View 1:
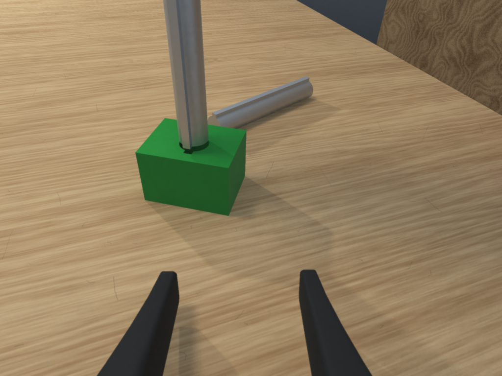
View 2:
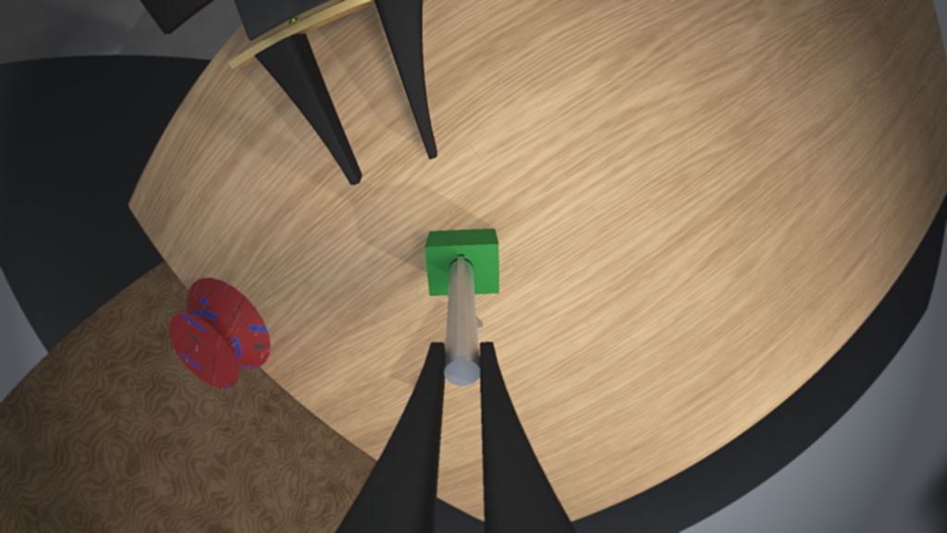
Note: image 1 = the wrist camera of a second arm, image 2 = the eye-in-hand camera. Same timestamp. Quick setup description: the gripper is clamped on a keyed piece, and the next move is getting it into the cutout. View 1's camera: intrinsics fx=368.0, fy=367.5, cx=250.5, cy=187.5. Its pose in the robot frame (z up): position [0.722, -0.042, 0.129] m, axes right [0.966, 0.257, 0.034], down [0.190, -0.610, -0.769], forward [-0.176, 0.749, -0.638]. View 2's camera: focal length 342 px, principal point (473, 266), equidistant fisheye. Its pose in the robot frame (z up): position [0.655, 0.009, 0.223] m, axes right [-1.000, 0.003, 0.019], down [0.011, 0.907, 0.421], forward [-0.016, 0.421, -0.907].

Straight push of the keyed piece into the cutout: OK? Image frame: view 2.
Yes. It's lined up and straight, so slide it straight in.
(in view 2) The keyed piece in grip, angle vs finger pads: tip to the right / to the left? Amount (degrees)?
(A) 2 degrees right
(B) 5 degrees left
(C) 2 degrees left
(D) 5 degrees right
C
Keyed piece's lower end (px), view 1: (193, 138)
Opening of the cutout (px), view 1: (194, 143)
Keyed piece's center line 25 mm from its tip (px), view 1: (189, 90)
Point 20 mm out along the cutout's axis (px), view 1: (191, 106)
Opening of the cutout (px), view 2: (461, 268)
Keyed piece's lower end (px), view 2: (461, 270)
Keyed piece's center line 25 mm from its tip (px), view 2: (461, 290)
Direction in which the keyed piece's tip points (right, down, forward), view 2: [-0.04, -0.43, 0.90]
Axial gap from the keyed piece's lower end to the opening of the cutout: 2.5 mm
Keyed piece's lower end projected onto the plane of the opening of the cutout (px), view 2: (461, 268)
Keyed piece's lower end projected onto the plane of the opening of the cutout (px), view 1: (194, 143)
